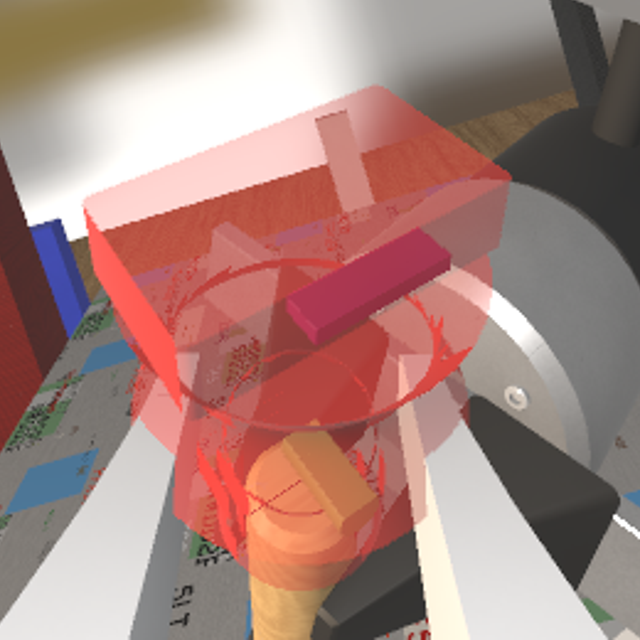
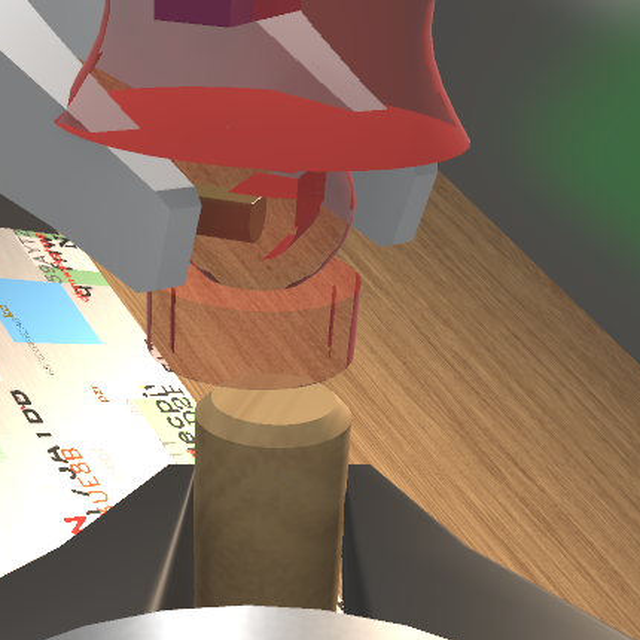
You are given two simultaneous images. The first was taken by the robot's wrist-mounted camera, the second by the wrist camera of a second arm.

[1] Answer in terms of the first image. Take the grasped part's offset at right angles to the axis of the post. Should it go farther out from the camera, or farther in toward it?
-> Farther out from the camera, 5 mm.
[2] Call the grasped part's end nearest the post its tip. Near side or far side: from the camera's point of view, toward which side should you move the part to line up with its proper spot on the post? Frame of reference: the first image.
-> Far side
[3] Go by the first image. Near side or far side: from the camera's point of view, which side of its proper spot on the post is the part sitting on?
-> Near side
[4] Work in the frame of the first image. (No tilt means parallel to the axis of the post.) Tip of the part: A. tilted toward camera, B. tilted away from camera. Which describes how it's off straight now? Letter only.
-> A
